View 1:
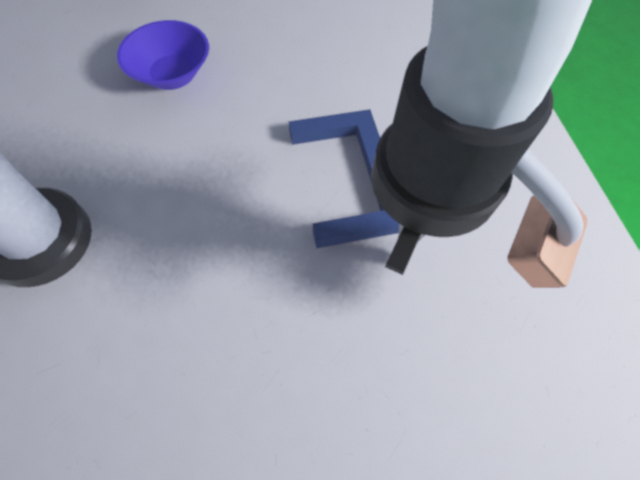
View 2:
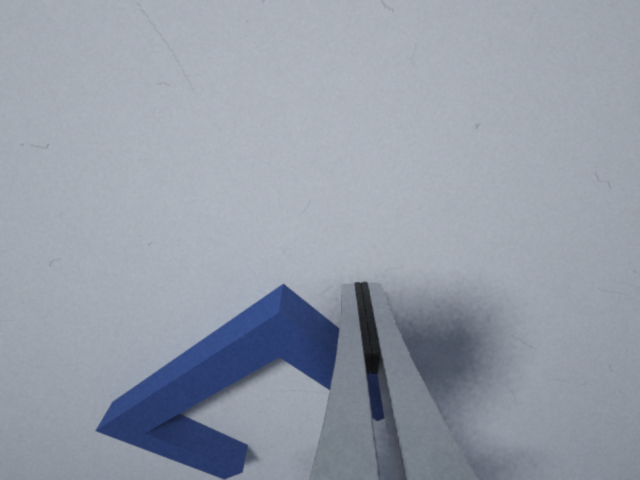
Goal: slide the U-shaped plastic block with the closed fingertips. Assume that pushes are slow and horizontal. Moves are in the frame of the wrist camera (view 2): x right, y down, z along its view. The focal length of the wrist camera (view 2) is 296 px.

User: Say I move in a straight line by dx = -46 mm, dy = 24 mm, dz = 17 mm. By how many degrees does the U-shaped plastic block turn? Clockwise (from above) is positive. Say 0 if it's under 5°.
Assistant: -9
